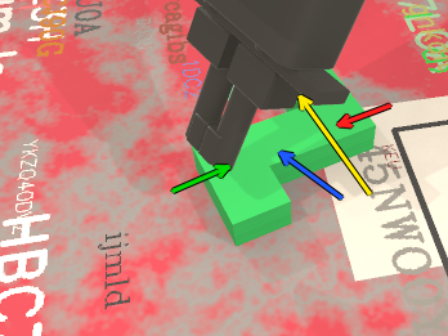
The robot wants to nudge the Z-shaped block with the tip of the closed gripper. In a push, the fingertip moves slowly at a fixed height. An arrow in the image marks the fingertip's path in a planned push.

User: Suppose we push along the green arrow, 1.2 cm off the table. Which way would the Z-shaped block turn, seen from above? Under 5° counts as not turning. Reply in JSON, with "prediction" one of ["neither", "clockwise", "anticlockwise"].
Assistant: {"prediction": "neither"}
